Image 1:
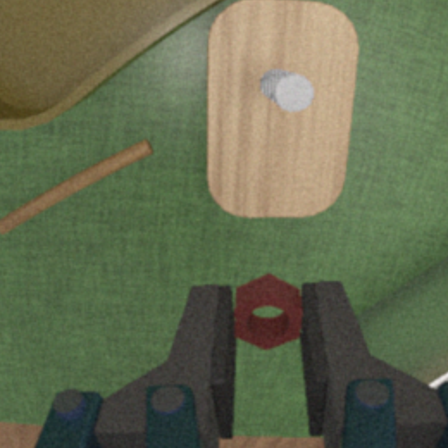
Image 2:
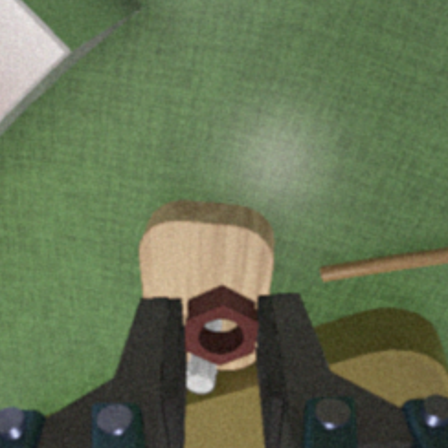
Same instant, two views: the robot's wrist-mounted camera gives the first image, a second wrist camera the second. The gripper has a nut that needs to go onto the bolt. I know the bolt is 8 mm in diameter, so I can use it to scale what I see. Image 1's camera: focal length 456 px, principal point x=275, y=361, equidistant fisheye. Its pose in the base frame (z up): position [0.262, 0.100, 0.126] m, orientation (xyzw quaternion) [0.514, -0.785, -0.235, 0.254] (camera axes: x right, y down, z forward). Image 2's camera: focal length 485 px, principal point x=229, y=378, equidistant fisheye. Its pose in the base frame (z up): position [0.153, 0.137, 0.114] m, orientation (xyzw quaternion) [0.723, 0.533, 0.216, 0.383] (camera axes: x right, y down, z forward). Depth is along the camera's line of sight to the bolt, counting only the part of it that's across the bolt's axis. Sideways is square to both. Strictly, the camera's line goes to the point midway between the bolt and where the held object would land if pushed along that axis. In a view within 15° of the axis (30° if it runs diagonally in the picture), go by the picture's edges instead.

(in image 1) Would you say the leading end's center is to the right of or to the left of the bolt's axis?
left
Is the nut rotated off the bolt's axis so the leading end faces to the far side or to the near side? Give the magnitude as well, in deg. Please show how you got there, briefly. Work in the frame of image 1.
Leading end at x=267, y=301
10 mm back along its center line: x=268, y=334
If it were straight, that would be at x=275, y=329
The difference has a component of 1.8 px to the far side
At about 4.35 px/mm, that's 1.8 / 4.35 = 0.4 mm
Its back end leans asin(0.4 / 10) = 2° that way, so its leading end points to the near side
So: 2° to the near side
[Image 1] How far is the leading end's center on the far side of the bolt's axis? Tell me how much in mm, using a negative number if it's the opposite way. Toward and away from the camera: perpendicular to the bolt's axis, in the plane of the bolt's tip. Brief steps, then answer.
Image 1: leading end at x=267, y=301, bolt at x=294, y=93
Image 2: leading end at x=220, y=314, bolt at x=199, y=384
Let g be the gap along the axis, d the offset away from image 1's camera, and s the offset to the right in image 1
s ≈ -24.5 mm
In image 1 it looks 14.3 mm out along the axis: 0.22 g + 0.79 d + 0.58 s = 14.3
In image 2 it looks -13.9 mm out along the axis: 0.8 g - 0.49 d + 0.34 s = -13.9
Solving: g = 12.9 mm, d = 32.5 mm
So: +32.5
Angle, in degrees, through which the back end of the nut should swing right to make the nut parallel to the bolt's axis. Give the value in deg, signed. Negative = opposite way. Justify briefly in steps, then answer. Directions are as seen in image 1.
Leading end at x=267, y=301
10 mm back along its center line: x=268, y=334
If it were straight, that would be at x=275, y=329
The difference has a component of 8.5 px left
At about 5.28 px/mm, that's 8.5 / 5.28 = 1.6 mm
Its back end leans asin(1.6 / 10) = 9° that way, so its leading end points right
So: +9
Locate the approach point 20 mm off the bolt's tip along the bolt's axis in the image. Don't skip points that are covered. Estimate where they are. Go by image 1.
x=320, y=106
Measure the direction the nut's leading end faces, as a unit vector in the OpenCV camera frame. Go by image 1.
[-0.03, -0.72, 0.70]
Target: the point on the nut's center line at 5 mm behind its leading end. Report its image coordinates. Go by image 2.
x=220, y=331
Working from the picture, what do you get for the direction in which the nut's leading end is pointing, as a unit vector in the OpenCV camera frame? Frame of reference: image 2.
[-0.03, -0.72, 0.70]
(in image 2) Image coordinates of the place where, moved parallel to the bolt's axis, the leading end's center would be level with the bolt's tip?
x=227, y=272
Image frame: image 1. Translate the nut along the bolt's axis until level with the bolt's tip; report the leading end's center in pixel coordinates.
x=259, y=272
